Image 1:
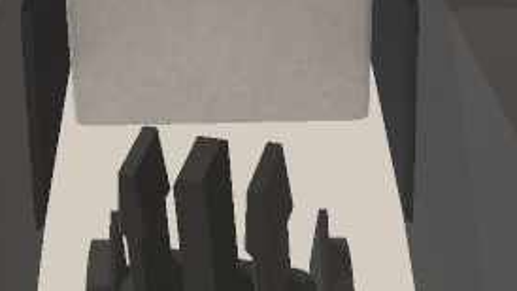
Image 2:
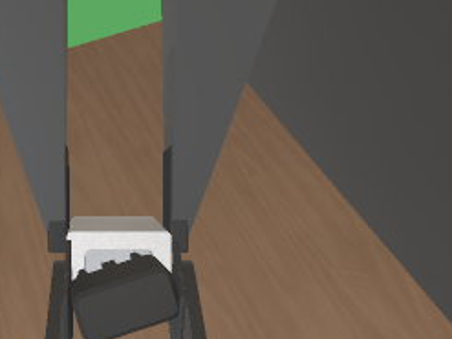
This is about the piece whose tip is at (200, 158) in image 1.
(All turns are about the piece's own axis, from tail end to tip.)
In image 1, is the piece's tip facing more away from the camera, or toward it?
Toward

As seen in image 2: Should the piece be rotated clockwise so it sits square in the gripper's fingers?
Yes
